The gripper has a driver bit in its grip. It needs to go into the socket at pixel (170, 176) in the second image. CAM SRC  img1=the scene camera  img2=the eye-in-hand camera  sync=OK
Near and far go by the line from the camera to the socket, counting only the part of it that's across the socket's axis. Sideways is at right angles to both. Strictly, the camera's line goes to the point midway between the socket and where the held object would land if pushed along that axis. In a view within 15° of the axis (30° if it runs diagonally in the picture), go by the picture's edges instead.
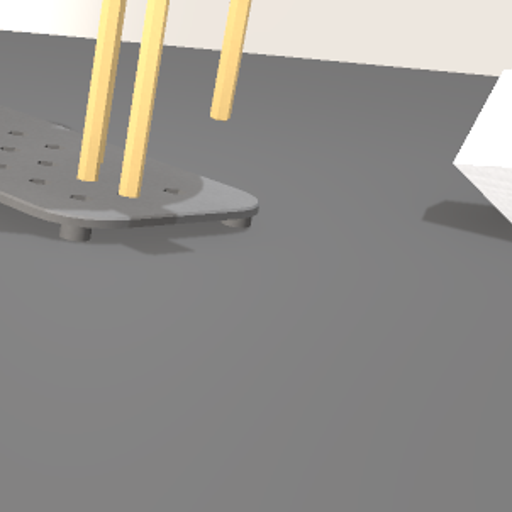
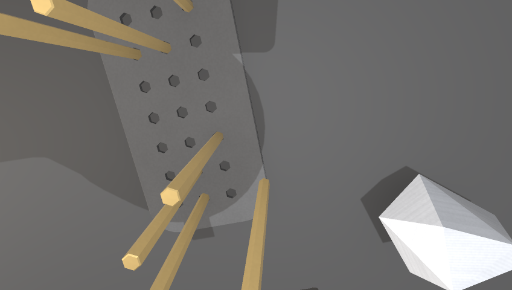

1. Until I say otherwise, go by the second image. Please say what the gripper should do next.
Tilt the driver bit's tail end 8.4° to the near side, pivoting on its tip. Move the driver bit 30.2 mm left and 17.0 mm to the far side. Then slide it straight in.
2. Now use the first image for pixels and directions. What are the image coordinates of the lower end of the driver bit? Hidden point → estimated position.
(219, 118)
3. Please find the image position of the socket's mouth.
(40, 181)
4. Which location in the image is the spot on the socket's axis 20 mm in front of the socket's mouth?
(56, 63)
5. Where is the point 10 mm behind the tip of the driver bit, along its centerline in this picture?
(229, 62)
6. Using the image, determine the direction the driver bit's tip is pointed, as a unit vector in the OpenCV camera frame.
[-0.07, 0.86, 0.50]
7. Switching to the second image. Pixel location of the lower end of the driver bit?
(264, 182)
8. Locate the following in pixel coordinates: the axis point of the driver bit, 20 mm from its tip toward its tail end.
(259, 220)
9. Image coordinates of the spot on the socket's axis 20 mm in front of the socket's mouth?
(147, 199)
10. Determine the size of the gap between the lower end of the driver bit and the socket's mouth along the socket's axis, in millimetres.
10.9
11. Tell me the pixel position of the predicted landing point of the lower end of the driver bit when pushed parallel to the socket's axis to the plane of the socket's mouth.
(264, 171)
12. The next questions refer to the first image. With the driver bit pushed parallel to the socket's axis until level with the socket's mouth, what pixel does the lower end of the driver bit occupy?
(209, 178)
